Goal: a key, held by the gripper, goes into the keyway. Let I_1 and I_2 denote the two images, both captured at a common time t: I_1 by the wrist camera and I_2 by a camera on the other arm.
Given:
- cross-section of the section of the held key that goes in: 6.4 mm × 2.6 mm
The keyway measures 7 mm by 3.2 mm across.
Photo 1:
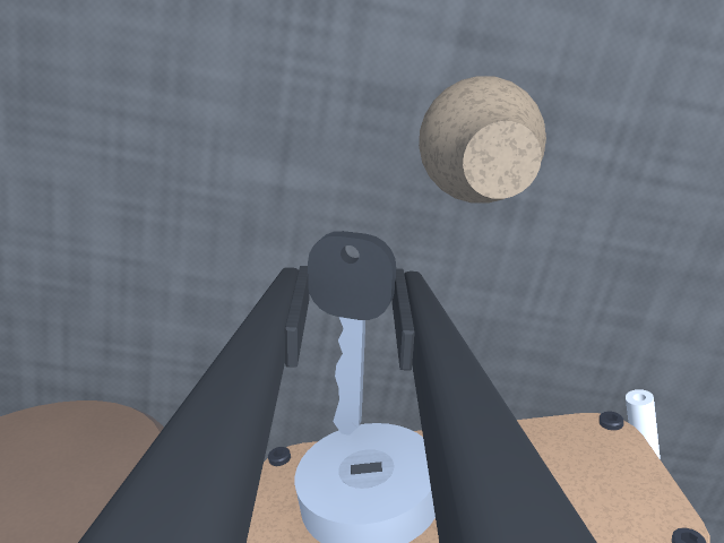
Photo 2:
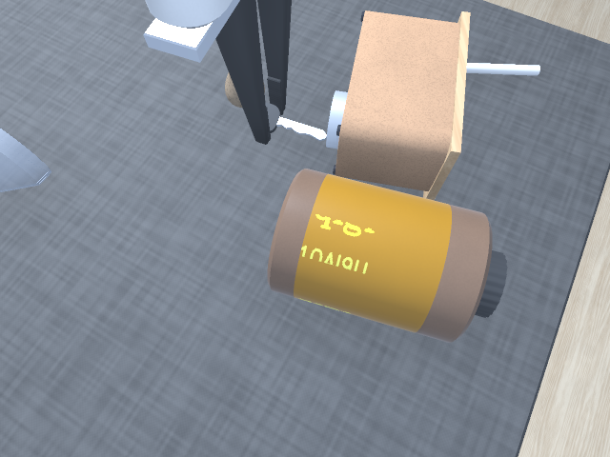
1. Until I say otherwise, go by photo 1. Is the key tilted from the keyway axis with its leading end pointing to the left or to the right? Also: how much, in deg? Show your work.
Leading end at [346, 431]
30 mm back along its center line: [350, 319]
If it were straight, that would be at [328, 319]
The difference has a component of 21.8 px to the right
At about 4.57 px/mm, that's 21.8 / 4.57 = 4.8 mm
Its tail end leans asin(4.8 / 30) = 9° that way, so its leading end points to the left
Final answer: Left, 9°
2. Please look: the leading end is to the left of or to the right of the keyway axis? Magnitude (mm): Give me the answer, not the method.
Left, 3.0 mm
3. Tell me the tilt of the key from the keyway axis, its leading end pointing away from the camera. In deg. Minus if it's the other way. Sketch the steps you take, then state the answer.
If it were straight, the key would be seen about 53° from end-on
It's seen about 52° from end-on
Its tail end leans 53 - 52 = 1° nearer to the camera, so its leading end points further from the camera
Final answer: 1
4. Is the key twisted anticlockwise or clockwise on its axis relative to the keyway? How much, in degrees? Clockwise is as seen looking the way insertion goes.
Clockwise, 16°
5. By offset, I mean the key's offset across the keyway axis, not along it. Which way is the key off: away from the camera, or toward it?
away
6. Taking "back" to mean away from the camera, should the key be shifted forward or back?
forward
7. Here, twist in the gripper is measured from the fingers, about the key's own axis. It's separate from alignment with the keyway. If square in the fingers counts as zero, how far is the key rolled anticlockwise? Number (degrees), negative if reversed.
-16
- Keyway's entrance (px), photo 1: [366, 468]
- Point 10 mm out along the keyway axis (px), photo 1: [360, 431]
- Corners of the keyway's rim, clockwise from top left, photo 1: [350, 465], [381, 461], [382, 471], [350, 474]
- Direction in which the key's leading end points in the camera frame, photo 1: [-0.03, 0.92, 0.39]
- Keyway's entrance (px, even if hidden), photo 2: [331, 119]
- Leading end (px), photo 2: [326, 137]
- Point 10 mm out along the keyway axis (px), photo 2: [314, 116]
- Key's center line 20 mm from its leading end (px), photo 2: [295, 127]
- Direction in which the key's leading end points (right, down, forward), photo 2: [0.93, 0.33, -0.15]
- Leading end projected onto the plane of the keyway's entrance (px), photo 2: [329, 137]
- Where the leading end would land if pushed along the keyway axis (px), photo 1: [347, 436]
